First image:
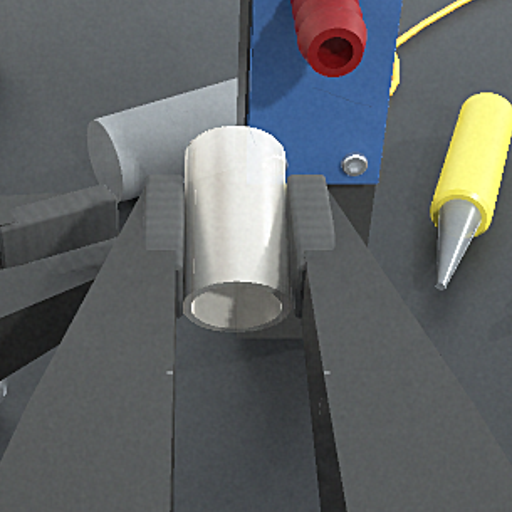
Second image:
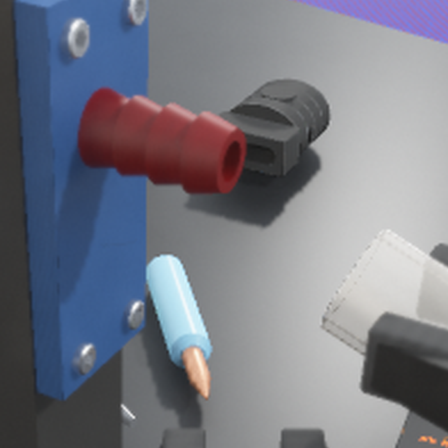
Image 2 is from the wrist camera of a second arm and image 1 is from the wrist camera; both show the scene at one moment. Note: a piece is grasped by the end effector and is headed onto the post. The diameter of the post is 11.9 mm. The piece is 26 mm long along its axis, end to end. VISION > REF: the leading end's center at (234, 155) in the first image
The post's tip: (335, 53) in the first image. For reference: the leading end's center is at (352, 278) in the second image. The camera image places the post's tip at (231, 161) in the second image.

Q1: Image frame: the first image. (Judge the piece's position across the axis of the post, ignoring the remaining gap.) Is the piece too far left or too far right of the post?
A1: left

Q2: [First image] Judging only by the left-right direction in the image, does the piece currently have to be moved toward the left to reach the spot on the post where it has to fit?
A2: No

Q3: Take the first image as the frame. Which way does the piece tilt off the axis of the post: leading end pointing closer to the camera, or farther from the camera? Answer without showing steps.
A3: closer

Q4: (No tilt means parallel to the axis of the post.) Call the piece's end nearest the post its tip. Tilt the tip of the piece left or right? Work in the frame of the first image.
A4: Left

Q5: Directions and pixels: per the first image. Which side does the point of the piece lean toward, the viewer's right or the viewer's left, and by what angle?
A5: The viewer's right, 4°
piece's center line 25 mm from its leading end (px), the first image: (236, 304)
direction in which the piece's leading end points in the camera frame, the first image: [0.01, -0.84, 0.54]
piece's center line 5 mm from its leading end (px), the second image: (385, 299)
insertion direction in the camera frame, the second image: [-0.88, -0.32, 0.34]
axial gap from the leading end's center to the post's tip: 26.1 mm
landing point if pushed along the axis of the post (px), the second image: (172, 227)
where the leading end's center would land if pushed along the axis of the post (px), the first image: (229, 67)

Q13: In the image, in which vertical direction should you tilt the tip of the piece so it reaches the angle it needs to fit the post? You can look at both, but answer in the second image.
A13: Down
